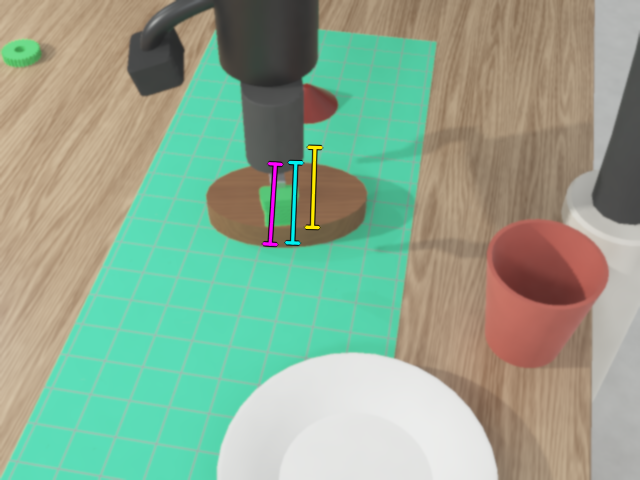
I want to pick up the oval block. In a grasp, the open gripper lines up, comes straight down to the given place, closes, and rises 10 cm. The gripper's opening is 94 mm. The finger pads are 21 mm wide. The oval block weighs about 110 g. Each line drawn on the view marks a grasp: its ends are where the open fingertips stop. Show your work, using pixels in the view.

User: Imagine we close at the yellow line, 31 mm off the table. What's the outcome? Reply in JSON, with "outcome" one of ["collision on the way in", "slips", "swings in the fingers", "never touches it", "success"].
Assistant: Open fingertips: (312, 227) and (314, 147)
Way in: clear.
Between the pads: nothing. They close 8 mm short of it.
Answer: {"outcome": "never touches it"}
